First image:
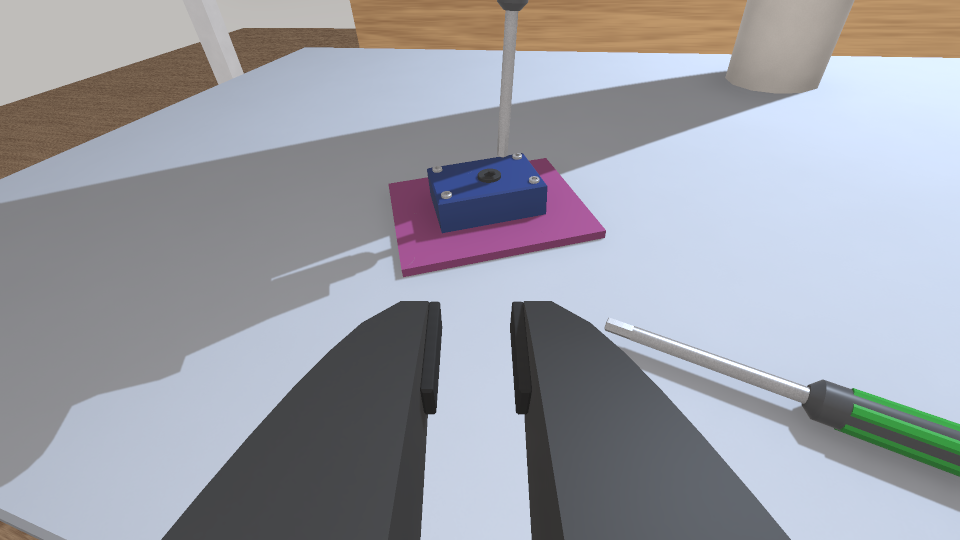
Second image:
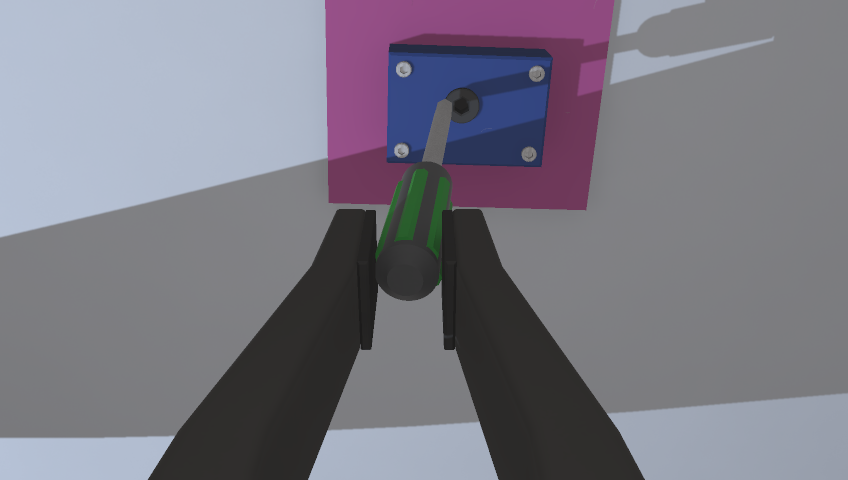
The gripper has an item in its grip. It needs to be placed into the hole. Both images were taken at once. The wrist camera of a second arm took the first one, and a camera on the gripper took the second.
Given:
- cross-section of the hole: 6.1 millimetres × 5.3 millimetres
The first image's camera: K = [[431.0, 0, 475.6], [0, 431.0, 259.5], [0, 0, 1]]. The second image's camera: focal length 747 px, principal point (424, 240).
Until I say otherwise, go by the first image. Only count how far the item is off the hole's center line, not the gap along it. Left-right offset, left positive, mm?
-7 mm
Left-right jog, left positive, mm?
7 mm
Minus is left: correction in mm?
-7 mm
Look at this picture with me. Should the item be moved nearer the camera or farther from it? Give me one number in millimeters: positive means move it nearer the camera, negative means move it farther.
-1 mm
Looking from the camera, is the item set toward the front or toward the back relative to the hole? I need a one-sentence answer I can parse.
It is set toward the front.
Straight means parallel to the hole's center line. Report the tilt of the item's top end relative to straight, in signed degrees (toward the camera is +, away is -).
-5°
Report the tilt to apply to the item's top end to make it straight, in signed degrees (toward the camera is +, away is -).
+5°
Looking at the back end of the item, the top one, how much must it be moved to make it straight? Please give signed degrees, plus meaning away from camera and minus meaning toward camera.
-5°
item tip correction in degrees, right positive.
5
